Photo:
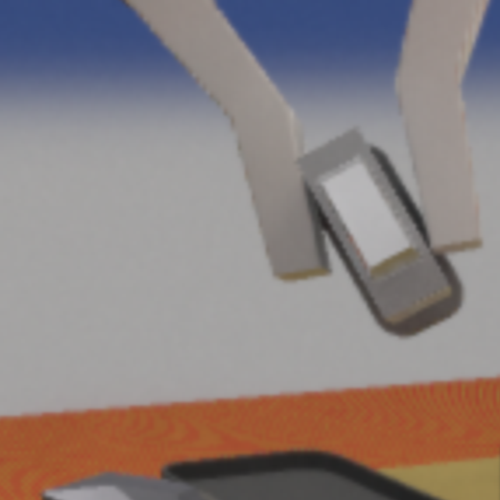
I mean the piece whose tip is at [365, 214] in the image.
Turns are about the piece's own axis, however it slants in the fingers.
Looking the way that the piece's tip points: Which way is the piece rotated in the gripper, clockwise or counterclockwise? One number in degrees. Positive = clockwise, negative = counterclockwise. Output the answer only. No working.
18
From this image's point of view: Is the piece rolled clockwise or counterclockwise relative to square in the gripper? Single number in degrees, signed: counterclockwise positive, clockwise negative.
18
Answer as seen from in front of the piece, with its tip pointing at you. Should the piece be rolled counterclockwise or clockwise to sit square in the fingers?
Clockwise
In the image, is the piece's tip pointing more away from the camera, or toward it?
Toward
